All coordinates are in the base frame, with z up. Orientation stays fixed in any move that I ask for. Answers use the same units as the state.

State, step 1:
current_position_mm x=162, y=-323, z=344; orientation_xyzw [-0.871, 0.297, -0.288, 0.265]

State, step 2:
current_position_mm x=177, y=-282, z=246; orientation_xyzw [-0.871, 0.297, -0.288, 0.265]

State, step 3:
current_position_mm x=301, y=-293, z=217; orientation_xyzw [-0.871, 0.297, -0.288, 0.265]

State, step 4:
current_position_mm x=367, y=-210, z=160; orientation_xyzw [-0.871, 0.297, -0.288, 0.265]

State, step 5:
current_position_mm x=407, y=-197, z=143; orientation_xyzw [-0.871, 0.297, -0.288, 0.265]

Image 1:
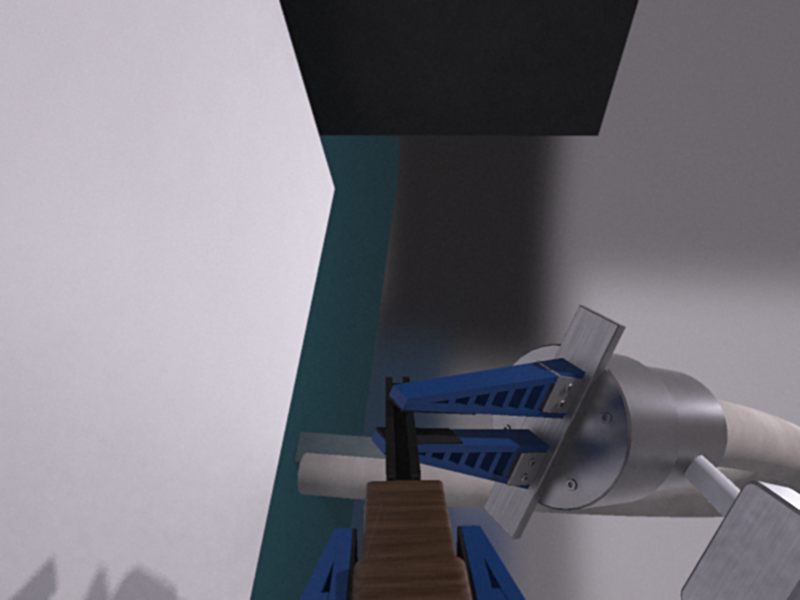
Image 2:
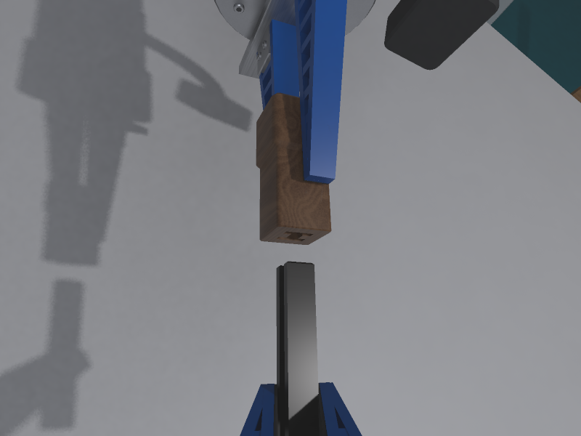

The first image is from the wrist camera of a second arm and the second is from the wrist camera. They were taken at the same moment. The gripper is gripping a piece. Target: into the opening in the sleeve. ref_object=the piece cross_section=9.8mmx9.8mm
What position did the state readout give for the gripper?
x=407, y=-197, z=143
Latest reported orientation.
[-0.871, 0.297, -0.288, 0.265]
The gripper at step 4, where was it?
x=367, y=-210, z=160
